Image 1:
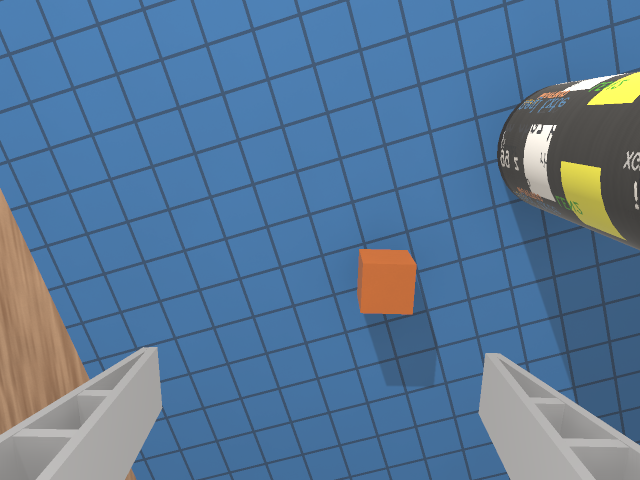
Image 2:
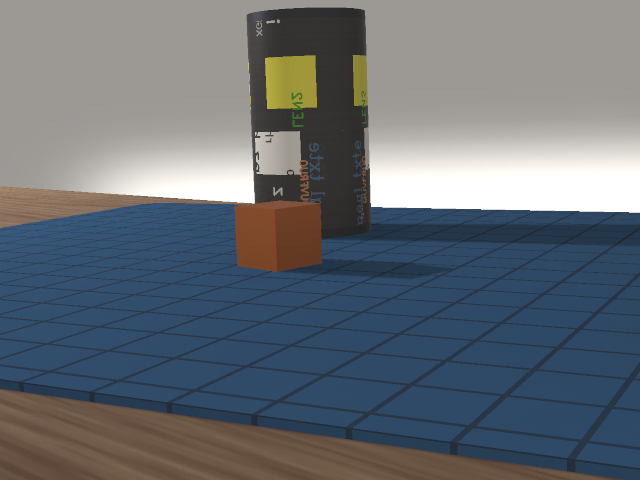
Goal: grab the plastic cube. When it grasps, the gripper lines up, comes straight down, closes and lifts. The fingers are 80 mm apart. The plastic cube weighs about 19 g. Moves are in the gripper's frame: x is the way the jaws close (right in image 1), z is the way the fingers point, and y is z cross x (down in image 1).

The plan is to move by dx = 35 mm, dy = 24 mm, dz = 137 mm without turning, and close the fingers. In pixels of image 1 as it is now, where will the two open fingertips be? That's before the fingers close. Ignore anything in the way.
[312, 283] and [458, 285]

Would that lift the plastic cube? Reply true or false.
true
